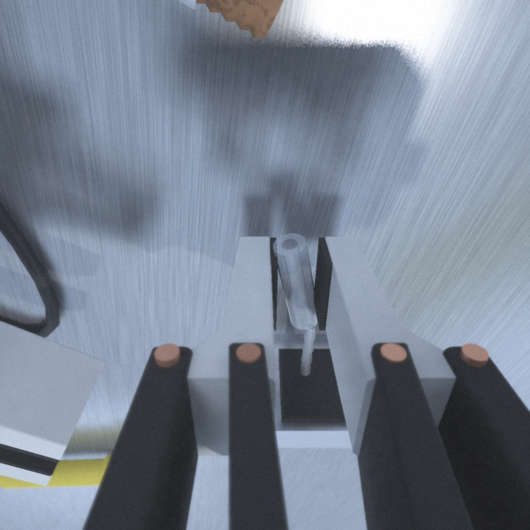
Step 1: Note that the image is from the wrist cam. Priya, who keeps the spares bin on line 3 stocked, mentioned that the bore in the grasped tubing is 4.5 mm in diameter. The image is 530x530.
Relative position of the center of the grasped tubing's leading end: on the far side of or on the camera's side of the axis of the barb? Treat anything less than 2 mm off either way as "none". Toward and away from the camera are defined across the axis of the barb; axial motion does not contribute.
Camera's side

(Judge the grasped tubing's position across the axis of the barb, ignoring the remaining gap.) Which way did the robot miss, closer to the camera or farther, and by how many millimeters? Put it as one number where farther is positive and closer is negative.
-2.9 mm

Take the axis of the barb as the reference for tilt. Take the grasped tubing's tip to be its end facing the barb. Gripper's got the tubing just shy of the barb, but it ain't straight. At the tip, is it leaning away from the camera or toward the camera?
Away

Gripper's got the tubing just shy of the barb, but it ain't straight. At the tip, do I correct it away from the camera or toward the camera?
Toward

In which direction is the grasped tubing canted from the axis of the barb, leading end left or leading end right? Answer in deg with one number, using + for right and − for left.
11.2

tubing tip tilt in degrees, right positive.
11.2
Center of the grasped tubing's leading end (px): [304, 319]
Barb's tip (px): [310, 325]
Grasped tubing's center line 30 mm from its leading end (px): [291, 251]
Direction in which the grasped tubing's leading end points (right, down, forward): [0.20, 0.73, 0.65]
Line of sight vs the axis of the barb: 40.8°
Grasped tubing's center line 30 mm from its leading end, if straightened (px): [312, 248]
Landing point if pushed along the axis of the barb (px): [303, 330]
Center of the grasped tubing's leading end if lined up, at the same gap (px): [312, 313]
